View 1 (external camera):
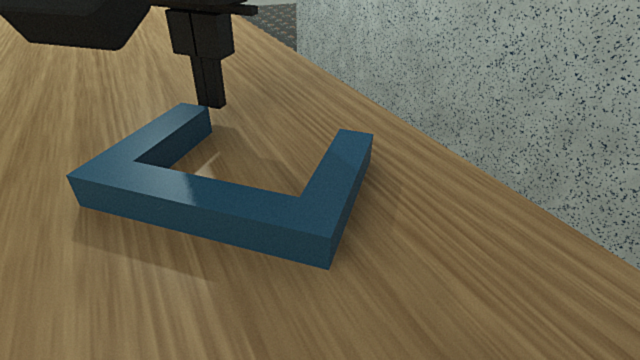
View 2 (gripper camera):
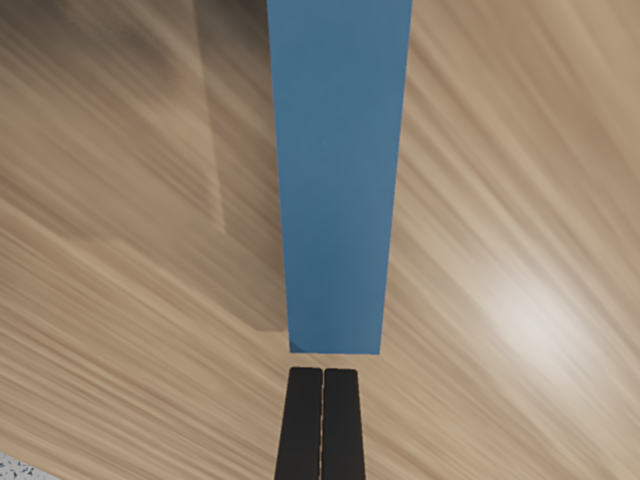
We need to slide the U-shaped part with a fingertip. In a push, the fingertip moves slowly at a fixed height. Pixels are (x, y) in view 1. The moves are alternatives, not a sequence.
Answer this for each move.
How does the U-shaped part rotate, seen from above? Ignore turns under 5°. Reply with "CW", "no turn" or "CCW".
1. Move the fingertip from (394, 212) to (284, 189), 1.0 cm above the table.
no turn
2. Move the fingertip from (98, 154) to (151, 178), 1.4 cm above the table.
CCW
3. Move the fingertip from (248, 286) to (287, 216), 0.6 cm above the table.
CCW
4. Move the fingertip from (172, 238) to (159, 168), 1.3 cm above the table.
CW
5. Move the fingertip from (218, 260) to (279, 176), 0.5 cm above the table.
CCW
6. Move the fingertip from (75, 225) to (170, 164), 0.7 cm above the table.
CW
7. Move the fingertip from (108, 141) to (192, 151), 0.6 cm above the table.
CW
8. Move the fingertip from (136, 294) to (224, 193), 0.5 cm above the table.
no turn
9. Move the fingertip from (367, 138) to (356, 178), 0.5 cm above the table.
CW
